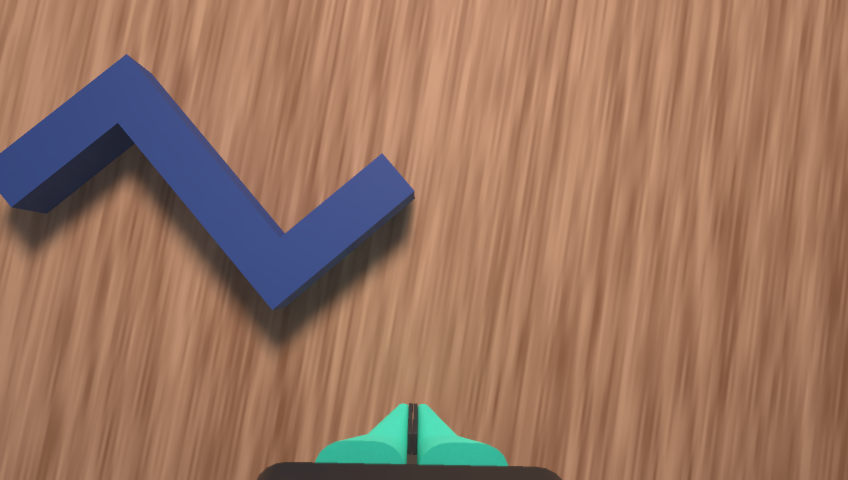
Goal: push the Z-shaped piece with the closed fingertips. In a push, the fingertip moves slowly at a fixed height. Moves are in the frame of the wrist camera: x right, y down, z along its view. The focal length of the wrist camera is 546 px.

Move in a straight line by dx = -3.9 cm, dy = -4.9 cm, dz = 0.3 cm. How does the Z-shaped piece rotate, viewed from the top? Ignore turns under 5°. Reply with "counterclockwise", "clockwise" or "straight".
straight
